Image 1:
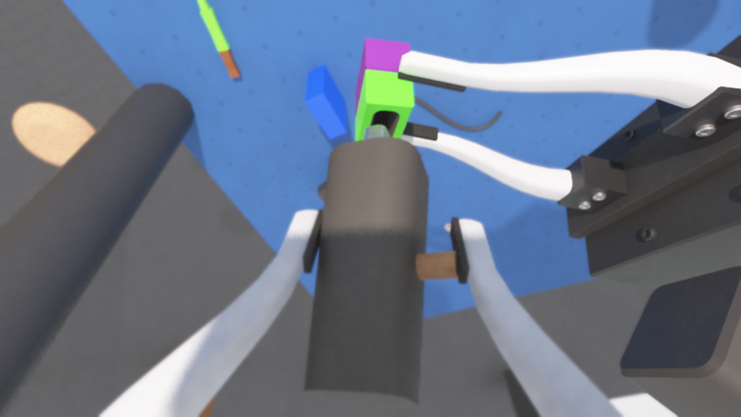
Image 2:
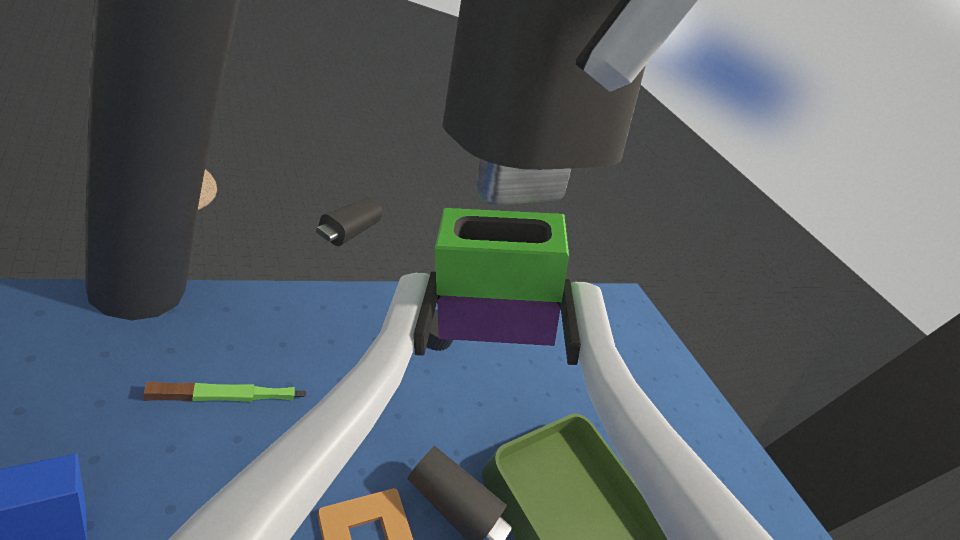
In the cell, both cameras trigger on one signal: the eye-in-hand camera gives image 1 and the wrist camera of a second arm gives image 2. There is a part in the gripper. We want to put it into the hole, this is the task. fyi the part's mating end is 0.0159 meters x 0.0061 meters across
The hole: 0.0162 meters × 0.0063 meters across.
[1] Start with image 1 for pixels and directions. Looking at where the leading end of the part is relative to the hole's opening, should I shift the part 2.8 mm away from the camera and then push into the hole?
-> No. Tilt the part's back end 4.7 deg right and 7.7 deg away from the camera, pivoting on its tip. Twist it 27.9 deg clockwise, as seen from its back end. Then make that move, and guide it straight in.
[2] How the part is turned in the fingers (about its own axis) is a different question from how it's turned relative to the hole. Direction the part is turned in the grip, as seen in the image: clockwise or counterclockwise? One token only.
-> counterclockwise
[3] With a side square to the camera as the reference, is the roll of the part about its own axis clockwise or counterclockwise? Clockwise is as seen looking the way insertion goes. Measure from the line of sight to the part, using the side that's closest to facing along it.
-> Counterclockwise
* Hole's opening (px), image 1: (382,129)
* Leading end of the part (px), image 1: (382,143)
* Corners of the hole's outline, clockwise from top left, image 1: (376,111), (399,113), (387,145), (367,143)
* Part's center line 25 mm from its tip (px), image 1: (376,222)
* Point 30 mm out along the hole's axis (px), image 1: (385,225)
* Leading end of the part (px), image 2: (520,195)
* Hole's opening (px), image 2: (502,229)
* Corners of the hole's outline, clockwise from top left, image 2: (459,217), (547,221), (548,241), (456,236)
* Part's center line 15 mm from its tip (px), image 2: (538,107)
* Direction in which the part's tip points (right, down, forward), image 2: [-0.14, 0.83, 0.54]
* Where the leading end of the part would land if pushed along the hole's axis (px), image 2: (517,227)
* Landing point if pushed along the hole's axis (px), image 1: (381,123)
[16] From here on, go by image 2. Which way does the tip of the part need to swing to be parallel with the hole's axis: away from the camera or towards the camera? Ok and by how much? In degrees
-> 6.3 deg away
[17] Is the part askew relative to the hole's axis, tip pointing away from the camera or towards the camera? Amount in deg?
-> 6.3 deg towards
